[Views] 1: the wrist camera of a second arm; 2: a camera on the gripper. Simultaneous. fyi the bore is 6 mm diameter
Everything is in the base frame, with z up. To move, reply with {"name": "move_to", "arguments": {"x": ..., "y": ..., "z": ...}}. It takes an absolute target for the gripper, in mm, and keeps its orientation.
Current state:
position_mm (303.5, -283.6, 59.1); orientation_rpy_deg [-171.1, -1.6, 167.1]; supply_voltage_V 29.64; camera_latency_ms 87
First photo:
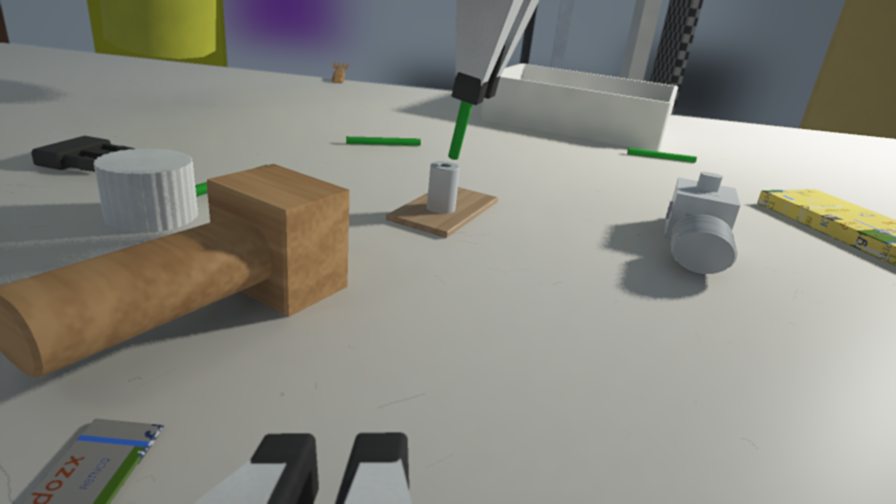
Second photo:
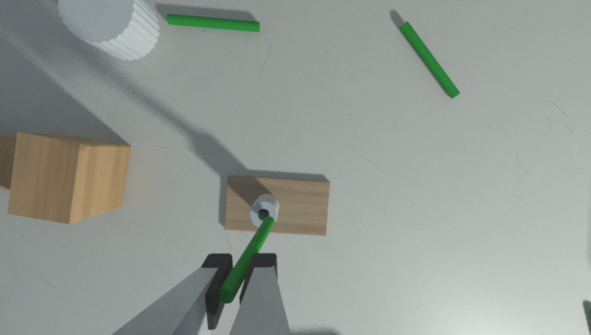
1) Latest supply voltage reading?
29.64 V
